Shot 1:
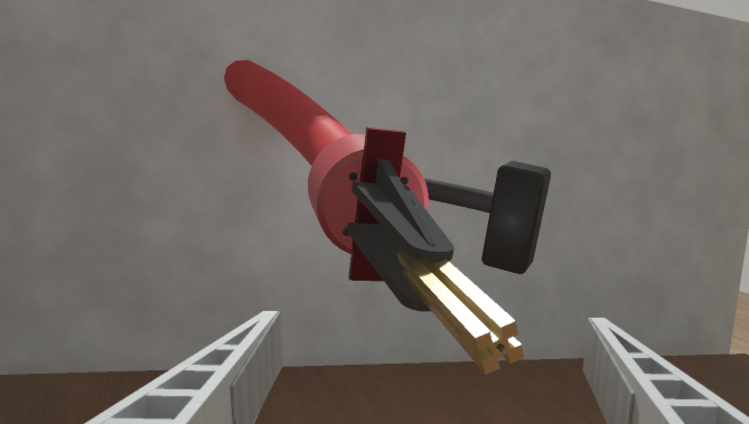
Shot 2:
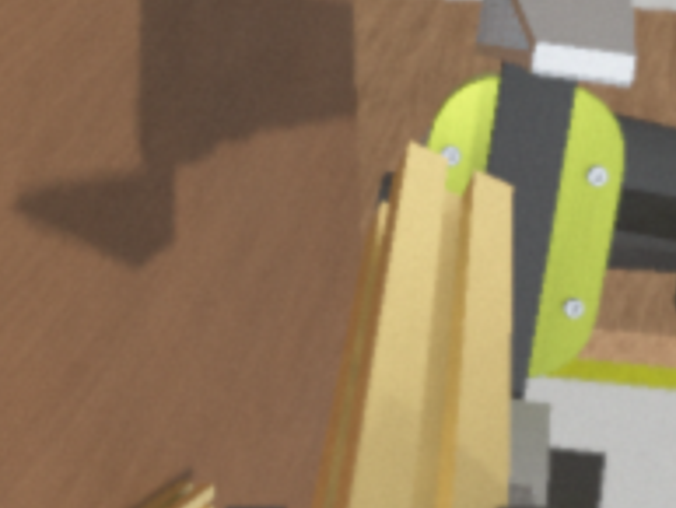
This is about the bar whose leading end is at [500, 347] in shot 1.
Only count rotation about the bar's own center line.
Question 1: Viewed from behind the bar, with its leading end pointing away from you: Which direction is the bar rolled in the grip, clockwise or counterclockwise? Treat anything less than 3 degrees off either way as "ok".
clockwise
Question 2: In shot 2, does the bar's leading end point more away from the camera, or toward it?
away
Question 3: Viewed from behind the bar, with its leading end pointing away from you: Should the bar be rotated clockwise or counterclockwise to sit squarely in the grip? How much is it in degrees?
23.8 degrees counterclockwise
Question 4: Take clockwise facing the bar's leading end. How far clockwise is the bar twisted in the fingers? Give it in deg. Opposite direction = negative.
-23.8
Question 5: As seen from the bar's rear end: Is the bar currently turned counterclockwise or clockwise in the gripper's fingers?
clockwise
